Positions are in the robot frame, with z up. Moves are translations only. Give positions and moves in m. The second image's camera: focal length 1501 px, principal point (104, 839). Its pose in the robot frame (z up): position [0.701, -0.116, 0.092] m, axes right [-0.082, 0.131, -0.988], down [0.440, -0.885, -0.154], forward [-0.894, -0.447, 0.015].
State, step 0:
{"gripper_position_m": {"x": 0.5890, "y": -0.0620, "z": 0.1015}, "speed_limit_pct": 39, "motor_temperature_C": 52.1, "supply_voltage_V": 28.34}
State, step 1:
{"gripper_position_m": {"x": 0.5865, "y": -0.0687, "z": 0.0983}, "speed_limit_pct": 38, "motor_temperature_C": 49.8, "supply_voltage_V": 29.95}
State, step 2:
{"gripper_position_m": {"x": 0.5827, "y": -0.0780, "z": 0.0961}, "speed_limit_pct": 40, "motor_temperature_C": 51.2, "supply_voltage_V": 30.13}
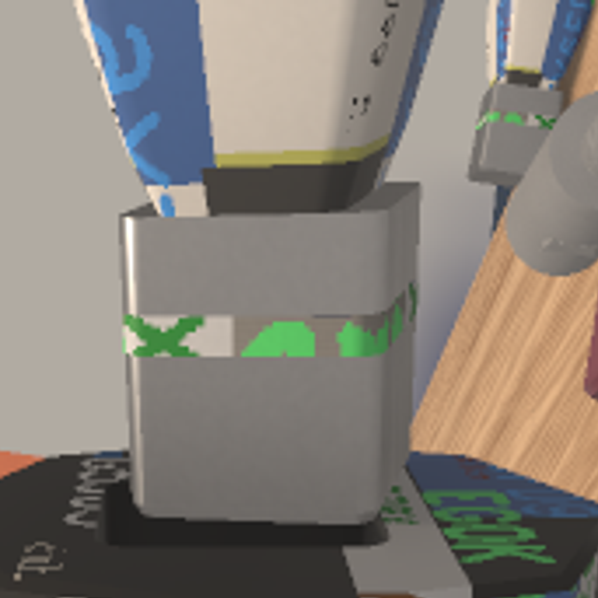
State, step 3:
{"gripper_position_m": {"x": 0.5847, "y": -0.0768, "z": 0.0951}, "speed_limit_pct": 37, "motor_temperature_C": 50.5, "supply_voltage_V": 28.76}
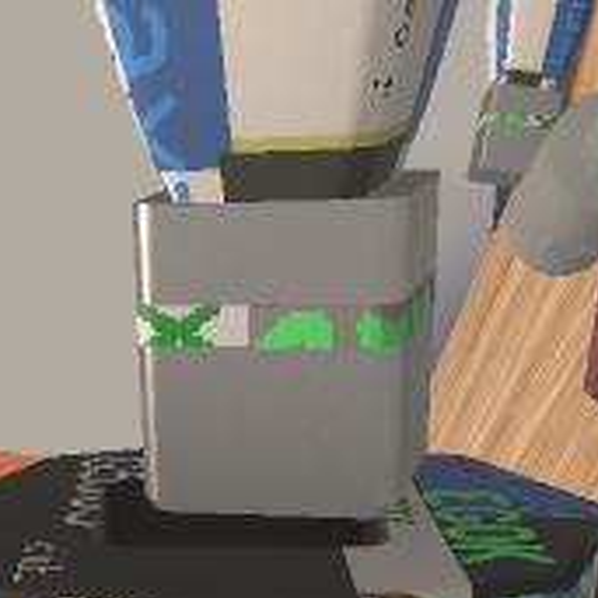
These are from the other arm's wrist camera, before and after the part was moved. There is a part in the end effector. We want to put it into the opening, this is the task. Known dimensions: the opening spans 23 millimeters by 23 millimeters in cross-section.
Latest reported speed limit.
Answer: 37%

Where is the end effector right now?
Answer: {"x": 0.5847, "y": -0.0768, "z": 0.0951}
